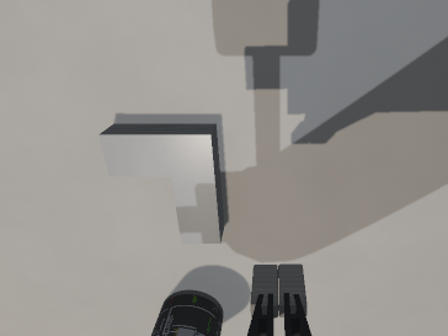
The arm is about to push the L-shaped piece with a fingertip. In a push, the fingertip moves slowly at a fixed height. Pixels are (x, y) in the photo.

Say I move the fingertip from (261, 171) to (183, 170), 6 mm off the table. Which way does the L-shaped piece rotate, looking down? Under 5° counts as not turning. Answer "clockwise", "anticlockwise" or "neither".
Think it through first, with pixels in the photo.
In the photo, it goes mostly left.
The center of mass is at (180, 174).
The push's line passes through the center of mass.
Pushing left, through the center of mass, slides it with almost no turn.
Answer: neither
